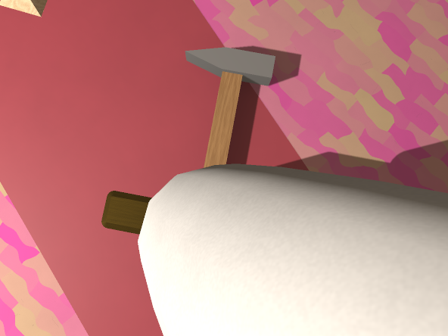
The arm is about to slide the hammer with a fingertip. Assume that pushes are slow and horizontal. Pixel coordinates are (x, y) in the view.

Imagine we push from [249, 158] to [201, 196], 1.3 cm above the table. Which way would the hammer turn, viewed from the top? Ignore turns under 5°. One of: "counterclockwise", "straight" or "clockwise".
clockwise
